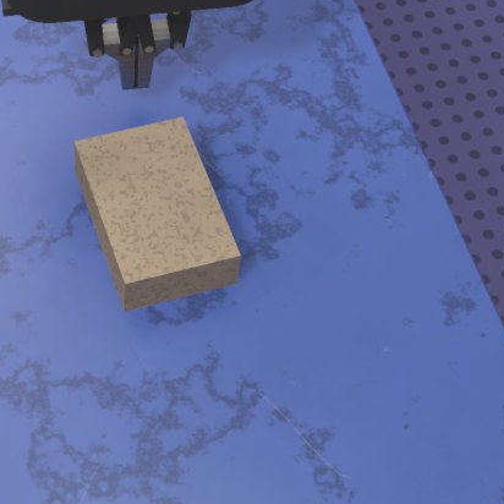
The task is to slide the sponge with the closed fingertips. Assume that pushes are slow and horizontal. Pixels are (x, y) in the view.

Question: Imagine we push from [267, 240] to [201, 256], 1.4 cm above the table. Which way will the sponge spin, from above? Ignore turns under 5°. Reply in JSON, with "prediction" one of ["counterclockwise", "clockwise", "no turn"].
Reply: {"prediction": "clockwise"}
